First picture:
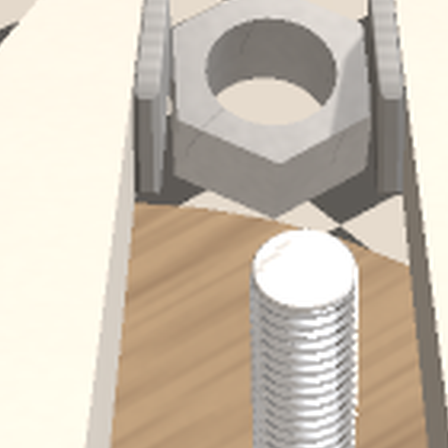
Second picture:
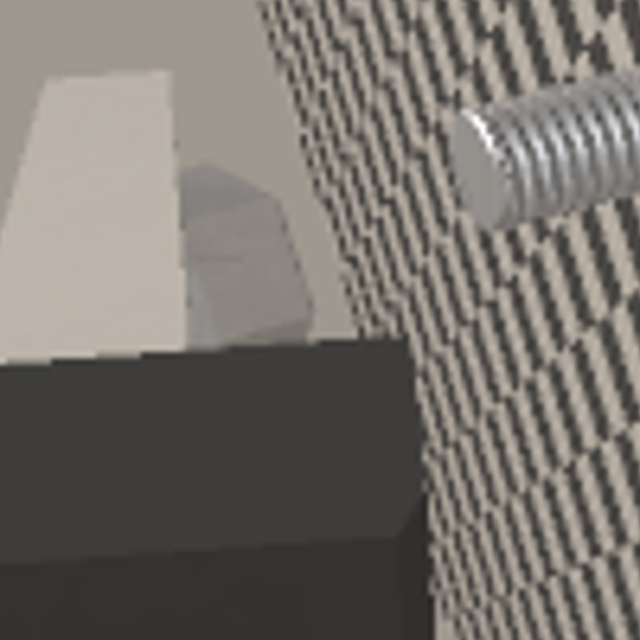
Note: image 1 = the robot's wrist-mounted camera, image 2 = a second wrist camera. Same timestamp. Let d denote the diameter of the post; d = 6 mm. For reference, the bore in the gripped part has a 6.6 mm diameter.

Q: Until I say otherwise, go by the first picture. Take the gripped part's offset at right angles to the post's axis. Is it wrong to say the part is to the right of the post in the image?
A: Yes

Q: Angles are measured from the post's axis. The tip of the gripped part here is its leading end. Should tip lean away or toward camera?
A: toward

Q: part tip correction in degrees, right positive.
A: 4

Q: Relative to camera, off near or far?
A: Near
